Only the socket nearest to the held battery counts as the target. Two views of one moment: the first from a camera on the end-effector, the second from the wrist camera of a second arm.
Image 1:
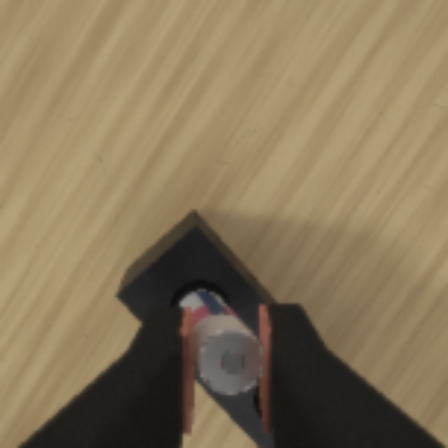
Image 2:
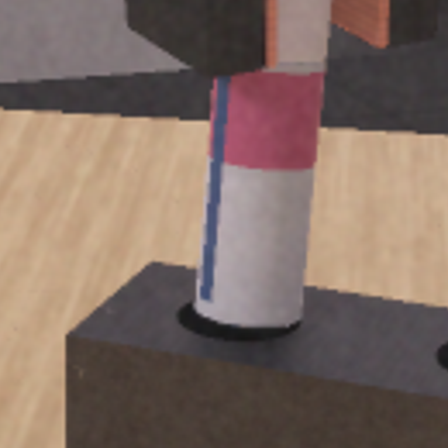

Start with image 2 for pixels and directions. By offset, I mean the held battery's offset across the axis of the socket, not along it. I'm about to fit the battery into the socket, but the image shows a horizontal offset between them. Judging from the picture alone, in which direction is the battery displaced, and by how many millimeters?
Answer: Right, 1.1 mm.

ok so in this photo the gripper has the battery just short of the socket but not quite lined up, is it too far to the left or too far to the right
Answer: too far to the right
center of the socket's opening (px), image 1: (199, 309)
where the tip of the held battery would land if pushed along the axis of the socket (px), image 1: (201, 314)

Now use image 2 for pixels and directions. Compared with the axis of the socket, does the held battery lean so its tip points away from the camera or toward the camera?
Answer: toward

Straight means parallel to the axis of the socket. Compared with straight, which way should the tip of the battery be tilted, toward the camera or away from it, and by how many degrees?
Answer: Away from the camera, 7°
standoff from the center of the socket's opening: 1.0 mm
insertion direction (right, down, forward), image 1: [-0.04, -0.18, 0.98]
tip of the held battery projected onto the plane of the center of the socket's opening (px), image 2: (247, 320)
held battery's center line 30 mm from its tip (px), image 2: (267, 93)
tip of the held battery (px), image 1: (201, 315)
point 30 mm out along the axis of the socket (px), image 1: (202, 341)
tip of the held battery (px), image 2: (248, 314)
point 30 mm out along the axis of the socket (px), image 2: (246, 102)

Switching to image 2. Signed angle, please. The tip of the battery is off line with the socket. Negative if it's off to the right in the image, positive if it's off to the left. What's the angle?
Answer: 3°

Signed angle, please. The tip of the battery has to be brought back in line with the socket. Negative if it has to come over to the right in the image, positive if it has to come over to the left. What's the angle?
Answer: -3°
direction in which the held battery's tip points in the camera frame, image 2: [-0.11, 0.95, 0.29]
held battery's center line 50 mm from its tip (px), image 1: (231, 361)
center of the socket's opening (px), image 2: (239, 317)

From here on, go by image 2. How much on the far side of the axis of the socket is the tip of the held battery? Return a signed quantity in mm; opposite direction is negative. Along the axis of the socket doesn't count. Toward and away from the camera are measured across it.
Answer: -1.1

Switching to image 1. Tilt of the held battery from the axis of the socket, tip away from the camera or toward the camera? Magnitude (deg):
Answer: away, 4°

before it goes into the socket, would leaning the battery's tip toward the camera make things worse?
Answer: no
